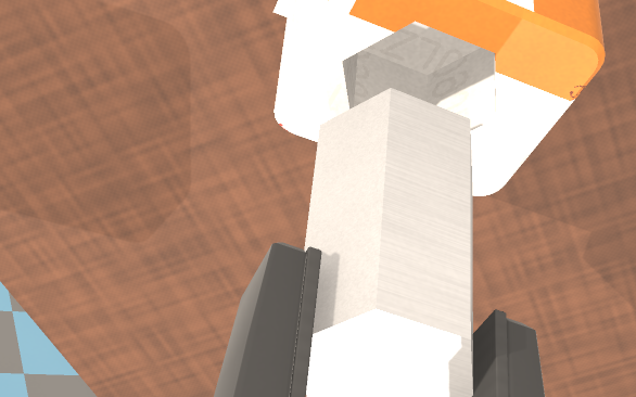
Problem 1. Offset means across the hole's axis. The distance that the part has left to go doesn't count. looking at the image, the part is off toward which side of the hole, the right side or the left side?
the left side

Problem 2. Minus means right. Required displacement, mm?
-3.3 mm

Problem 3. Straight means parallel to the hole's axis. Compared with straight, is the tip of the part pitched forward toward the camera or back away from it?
The tip is pitched back away from the camera.

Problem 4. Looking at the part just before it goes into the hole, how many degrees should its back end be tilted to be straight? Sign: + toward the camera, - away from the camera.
-2°

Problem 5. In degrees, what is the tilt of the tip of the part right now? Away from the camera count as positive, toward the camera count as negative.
+2°

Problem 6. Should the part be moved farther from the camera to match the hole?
No

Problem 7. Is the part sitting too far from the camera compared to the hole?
Yes
